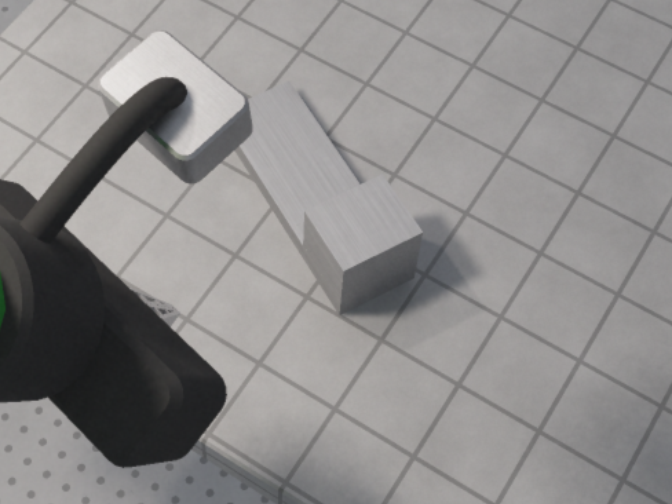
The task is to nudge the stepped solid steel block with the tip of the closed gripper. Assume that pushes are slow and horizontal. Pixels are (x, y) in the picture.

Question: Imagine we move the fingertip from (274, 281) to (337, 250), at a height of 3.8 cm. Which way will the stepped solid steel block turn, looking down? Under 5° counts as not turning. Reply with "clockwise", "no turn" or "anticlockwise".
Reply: anticlockwise
